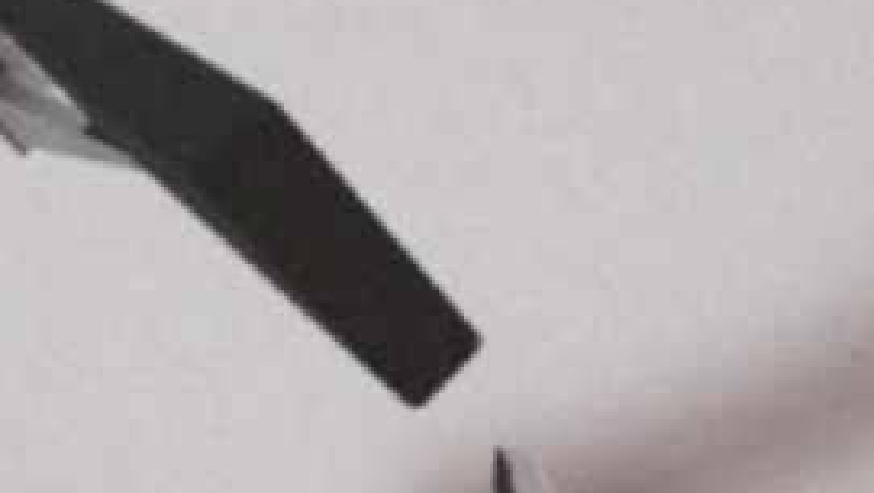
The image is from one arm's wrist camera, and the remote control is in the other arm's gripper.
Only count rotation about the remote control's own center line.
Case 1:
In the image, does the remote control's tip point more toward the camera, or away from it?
toward

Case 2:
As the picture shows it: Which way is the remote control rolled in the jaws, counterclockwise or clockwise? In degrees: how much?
counterclockwise, 5°

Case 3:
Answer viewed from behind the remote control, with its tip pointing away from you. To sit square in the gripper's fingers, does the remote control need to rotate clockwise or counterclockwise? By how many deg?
counterclockwise, 5°

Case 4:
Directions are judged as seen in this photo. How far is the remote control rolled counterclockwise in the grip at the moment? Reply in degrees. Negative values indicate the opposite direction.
5

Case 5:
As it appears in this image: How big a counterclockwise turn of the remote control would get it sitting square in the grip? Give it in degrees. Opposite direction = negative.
-5
